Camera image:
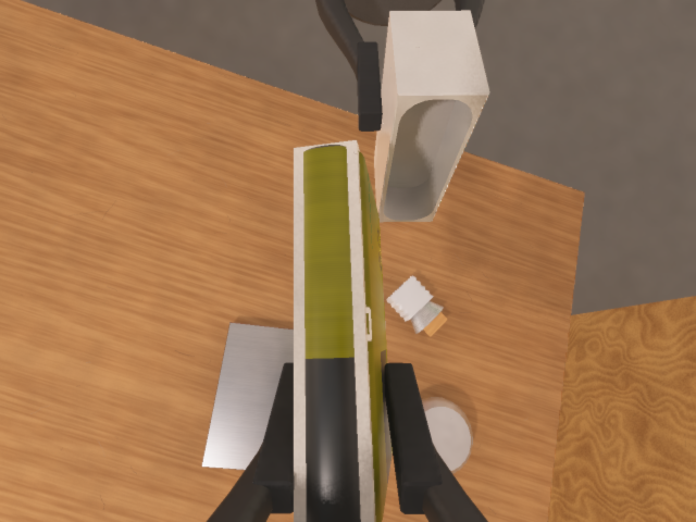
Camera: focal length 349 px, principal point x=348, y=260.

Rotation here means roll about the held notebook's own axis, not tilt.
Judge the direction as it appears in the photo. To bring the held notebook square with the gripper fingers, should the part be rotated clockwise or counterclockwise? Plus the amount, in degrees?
10° clockwise
